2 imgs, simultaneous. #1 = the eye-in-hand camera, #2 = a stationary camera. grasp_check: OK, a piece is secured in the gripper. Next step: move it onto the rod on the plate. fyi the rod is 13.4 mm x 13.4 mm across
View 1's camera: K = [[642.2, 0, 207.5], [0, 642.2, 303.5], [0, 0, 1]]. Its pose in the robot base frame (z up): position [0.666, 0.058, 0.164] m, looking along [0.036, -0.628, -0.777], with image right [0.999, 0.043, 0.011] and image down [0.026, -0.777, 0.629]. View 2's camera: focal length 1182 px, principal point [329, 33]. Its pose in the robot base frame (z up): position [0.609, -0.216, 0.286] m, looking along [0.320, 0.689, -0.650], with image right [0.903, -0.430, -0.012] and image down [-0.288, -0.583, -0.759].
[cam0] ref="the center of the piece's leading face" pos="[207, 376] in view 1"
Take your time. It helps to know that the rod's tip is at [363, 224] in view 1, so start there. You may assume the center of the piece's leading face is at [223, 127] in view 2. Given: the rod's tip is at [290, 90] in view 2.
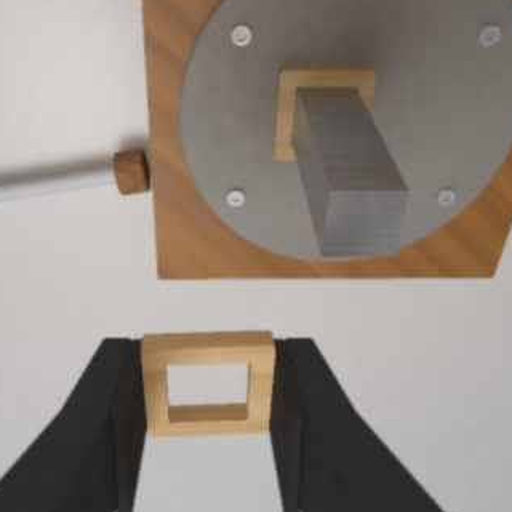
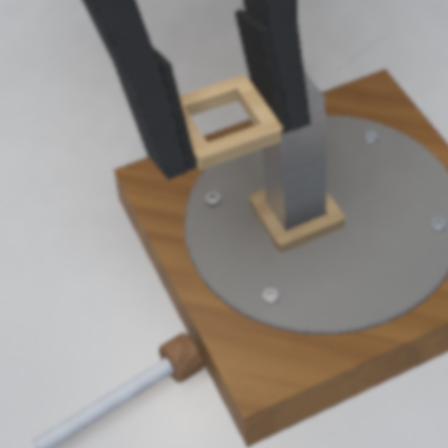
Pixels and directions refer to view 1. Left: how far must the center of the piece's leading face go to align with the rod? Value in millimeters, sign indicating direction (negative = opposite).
-31
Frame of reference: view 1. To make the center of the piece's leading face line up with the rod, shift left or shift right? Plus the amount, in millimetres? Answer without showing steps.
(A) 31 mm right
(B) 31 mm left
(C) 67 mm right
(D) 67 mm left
A
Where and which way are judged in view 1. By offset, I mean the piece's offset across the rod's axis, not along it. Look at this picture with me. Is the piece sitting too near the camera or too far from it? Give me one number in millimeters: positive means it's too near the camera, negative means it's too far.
-14 mm
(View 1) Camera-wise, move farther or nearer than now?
Nearer
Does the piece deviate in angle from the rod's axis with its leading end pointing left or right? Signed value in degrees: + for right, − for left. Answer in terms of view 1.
-2
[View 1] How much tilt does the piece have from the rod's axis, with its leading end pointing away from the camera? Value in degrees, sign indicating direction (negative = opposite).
0
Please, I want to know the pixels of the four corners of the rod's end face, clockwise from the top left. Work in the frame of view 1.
[330, 190], [409, 190], [394, 256], [321, 256]
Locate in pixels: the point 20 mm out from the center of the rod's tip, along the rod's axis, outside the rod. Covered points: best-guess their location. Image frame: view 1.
[390, 295]
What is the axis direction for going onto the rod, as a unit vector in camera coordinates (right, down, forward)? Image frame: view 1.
[-0.01, -0.63, 0.78]
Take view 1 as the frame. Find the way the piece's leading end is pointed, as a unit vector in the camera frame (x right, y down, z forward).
[-0.05, -0.63, 0.78]
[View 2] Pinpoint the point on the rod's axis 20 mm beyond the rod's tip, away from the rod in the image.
[288, 33]
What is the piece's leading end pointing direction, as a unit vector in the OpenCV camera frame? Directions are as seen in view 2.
[-0.02, 0.77, 0.64]
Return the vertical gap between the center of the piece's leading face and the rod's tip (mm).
17 mm
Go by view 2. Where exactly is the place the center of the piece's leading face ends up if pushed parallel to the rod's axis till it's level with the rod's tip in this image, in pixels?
[228, 175]
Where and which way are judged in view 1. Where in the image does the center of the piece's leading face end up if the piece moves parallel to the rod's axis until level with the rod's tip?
[206, 314]
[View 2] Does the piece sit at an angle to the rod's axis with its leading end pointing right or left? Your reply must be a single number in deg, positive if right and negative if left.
-2
